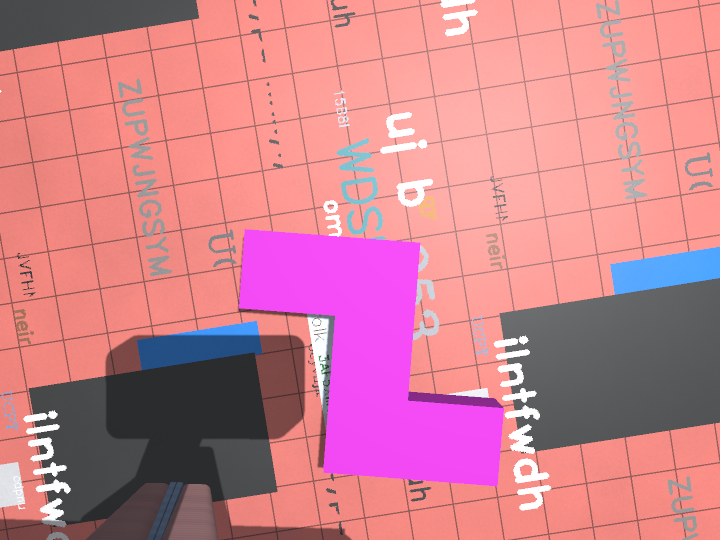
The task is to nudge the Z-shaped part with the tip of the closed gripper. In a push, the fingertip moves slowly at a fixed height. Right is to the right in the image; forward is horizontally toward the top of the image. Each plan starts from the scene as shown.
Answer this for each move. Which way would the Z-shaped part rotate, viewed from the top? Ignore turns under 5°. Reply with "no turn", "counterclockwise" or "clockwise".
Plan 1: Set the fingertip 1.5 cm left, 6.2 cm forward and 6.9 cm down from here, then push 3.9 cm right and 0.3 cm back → clockwise
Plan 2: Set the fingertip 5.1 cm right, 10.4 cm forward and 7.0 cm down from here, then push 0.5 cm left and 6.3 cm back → no turn
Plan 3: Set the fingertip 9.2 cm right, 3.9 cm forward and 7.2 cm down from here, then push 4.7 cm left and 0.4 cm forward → counterclockwise
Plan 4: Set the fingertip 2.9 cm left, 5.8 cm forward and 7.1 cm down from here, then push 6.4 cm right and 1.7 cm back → clockwise
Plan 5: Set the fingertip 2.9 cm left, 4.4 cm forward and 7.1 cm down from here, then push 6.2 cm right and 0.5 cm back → clockwise
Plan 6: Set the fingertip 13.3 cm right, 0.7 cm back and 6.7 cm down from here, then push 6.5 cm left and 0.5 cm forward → clockwise
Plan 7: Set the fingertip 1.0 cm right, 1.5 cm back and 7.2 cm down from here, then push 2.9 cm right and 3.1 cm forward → counterclockwise
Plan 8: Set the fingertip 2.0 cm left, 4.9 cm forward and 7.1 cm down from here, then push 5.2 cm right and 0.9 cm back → clockwise
